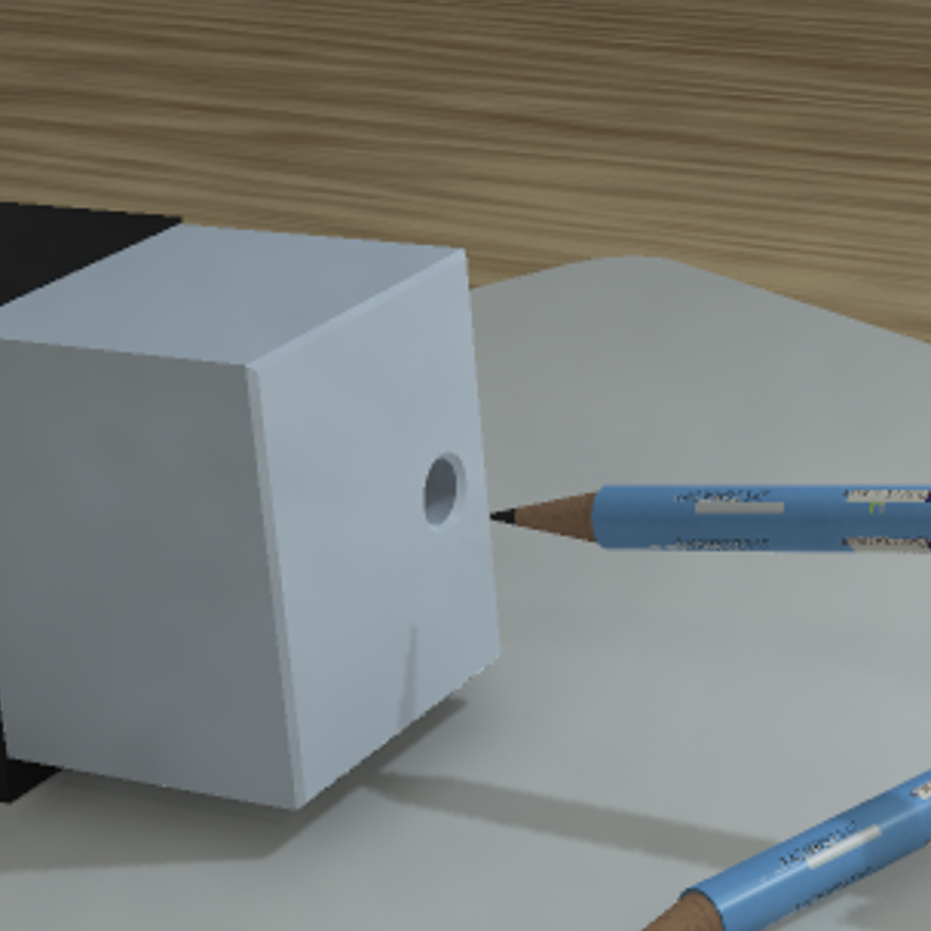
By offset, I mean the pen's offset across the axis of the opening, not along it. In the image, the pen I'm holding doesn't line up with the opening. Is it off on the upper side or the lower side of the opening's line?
lower
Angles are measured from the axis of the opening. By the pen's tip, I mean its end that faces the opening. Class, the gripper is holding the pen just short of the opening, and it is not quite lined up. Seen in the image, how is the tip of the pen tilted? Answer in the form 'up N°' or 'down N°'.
down 6°
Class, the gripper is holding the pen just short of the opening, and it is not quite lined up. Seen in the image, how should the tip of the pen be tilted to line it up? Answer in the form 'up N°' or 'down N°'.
up 6°
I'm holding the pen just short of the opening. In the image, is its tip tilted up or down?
Down
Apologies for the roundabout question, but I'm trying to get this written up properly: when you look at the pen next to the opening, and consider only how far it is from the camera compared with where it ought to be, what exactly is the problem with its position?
It's too close to the camera
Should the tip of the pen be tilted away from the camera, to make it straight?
No
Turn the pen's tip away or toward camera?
toward
